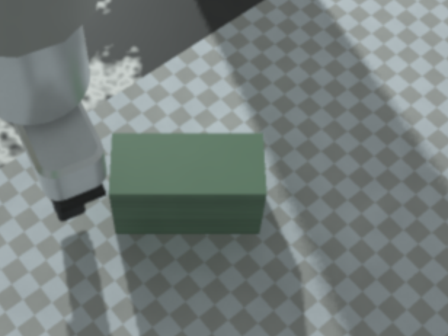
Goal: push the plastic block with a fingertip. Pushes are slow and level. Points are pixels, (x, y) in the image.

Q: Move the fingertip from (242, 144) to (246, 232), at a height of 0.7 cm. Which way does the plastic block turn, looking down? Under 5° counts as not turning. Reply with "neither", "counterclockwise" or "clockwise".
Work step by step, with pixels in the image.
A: In the image, it goes mostly down.
The center of mass is at (187, 184). Projected to the push's height, it's at (187, 199).
The push's line passes right of the center of mass.
Pushing down, right of the center of mass, turns it clockwise.
Answer: clockwise
